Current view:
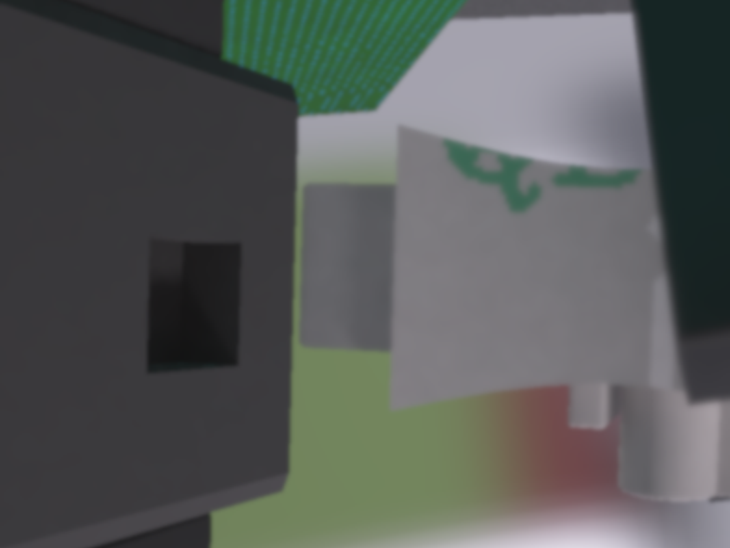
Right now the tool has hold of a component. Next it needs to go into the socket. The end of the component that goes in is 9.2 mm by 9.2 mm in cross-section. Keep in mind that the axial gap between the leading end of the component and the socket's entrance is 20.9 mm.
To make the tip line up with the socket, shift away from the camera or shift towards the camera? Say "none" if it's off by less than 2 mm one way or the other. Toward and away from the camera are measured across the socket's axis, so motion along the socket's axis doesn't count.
away
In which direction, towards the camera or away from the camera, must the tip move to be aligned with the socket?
away
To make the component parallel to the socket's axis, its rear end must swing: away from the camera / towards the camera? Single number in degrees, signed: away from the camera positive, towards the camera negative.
-7.3
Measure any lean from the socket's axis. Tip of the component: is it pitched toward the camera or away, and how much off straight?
Toward, 7.3°
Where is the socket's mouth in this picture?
x=197, y=304
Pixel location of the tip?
x=335, y=266
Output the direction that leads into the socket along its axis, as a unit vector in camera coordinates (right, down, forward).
[-0.95, -0.04, 0.31]
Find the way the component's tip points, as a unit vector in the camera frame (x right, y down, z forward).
[-0.98, -0.05, 0.18]
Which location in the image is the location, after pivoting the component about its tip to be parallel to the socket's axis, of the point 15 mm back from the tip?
x=569, y=272
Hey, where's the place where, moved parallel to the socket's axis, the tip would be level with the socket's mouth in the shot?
x=65, y=260
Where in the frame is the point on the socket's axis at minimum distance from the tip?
x=432, y=313
